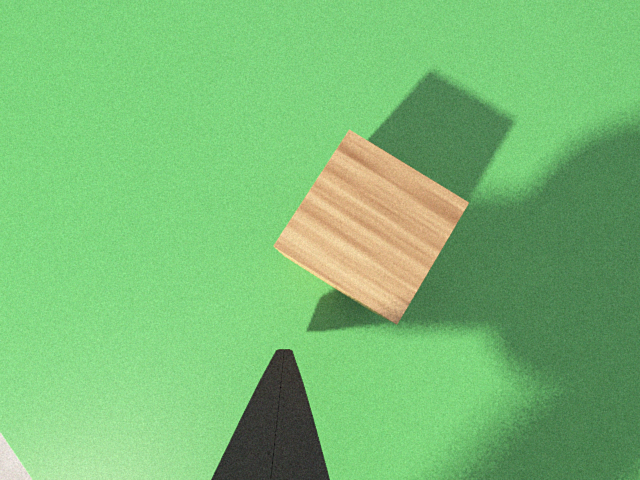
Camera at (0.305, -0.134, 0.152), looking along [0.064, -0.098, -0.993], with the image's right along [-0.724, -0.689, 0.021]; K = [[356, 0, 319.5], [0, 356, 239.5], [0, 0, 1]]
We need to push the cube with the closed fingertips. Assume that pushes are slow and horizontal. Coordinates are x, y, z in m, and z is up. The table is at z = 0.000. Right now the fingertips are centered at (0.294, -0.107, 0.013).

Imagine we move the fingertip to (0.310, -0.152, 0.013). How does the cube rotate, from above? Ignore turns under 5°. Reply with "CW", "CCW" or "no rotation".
CW

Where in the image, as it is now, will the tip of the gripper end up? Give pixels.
(336, 239)

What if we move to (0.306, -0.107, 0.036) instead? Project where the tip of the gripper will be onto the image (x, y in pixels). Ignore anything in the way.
(251, 341)

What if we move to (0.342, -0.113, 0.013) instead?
(206, 255)
